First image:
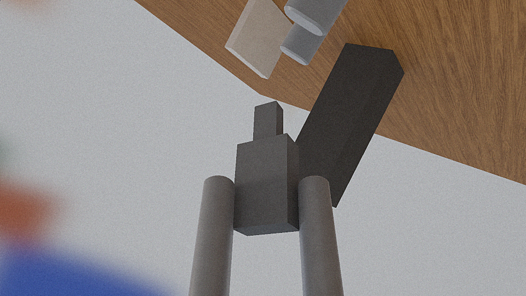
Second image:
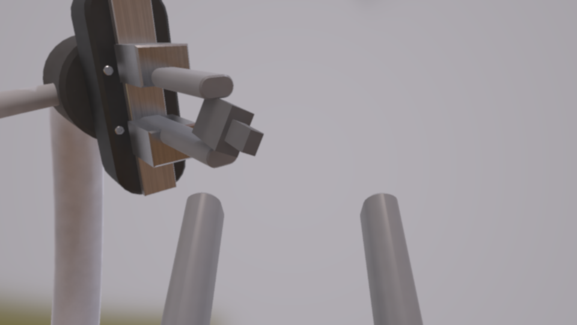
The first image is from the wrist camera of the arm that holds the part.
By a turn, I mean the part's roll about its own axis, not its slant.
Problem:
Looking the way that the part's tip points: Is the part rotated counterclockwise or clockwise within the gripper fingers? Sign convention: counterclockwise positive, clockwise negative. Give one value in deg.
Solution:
26.5
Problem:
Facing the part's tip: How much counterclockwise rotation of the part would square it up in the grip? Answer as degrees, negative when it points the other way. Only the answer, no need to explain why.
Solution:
26.5
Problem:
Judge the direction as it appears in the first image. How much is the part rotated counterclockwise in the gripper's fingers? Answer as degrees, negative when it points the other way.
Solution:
26.5
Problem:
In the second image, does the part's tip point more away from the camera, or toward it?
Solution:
toward
